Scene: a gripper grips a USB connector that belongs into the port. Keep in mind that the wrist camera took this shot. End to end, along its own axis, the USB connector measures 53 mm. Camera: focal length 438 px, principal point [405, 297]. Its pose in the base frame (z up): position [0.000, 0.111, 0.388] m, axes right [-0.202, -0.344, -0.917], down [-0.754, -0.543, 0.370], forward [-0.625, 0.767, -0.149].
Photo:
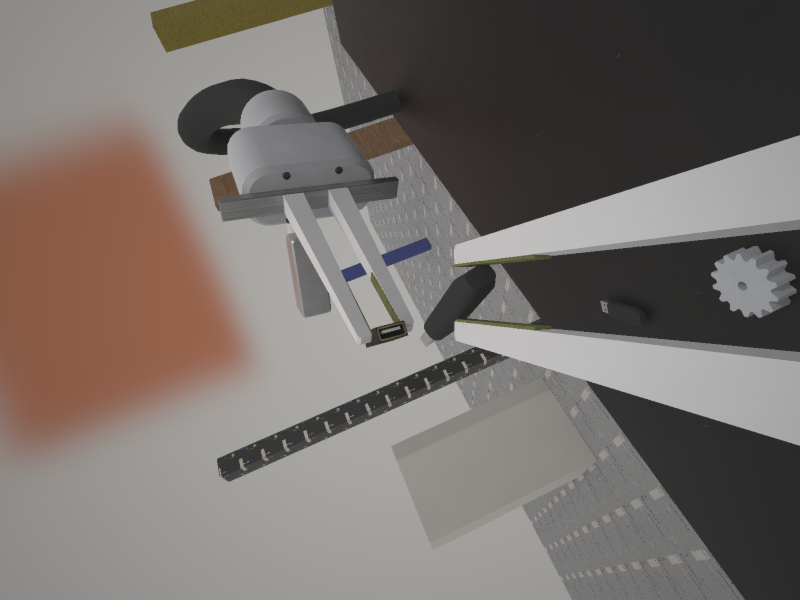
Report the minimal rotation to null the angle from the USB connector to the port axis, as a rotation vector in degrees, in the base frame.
[-2, 3, -15]
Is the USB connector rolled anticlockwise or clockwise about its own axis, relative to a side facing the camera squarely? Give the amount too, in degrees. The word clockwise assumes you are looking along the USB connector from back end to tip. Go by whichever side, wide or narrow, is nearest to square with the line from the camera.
clockwise, 16°
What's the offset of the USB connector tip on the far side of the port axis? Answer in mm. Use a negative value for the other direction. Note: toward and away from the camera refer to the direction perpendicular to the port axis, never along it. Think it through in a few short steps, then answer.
Tip at [433, 335], port at [391, 331]
Gap along the axis ≈ 27.4 mm
Pushed straight in, it lands at [410, 342]
Its miss has a component of 14.2 px further from the camera
Scale that way ≈ 1.97 px/mm
Offset = 14.2 / 1.97 = 7.2 mm
Answer: +7.2
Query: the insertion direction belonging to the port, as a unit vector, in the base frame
[-0.66, 0.71, 0.24]
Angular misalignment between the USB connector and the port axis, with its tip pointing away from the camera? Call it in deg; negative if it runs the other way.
+1
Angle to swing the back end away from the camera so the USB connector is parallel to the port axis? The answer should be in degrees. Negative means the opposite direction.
+1
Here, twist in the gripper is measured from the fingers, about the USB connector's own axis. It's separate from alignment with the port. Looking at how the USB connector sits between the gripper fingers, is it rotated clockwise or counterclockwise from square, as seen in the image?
Counterclockwise
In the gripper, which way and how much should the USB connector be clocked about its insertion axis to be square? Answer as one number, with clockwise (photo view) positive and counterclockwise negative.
31°
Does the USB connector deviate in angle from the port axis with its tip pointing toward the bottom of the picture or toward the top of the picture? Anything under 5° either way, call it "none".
down
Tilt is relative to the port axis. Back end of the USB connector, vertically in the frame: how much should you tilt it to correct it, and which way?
15°, down
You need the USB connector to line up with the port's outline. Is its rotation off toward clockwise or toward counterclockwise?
It's off toward counterclockwise.
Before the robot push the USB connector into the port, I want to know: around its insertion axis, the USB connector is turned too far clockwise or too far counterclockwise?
Too far counterclockwise
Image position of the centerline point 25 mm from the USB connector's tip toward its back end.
[452, 311]
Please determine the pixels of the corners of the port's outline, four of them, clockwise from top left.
[378, 329], [402, 323], [405, 333], [381, 339]
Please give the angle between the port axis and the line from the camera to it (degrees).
19°
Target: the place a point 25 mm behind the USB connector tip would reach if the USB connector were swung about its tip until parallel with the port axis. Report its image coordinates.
[460, 327]
